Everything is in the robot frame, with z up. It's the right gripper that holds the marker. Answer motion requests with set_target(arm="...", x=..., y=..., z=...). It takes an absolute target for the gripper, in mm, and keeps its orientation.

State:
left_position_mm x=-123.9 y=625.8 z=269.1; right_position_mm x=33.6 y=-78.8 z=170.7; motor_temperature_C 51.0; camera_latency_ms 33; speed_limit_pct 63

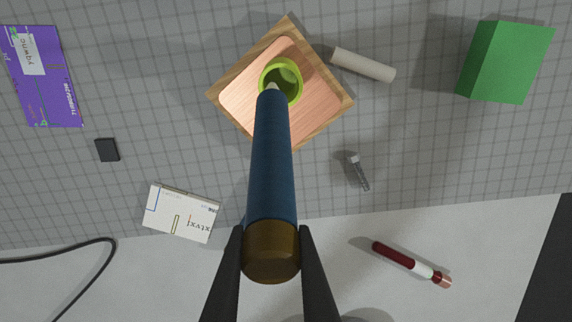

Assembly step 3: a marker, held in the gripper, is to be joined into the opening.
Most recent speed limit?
63%
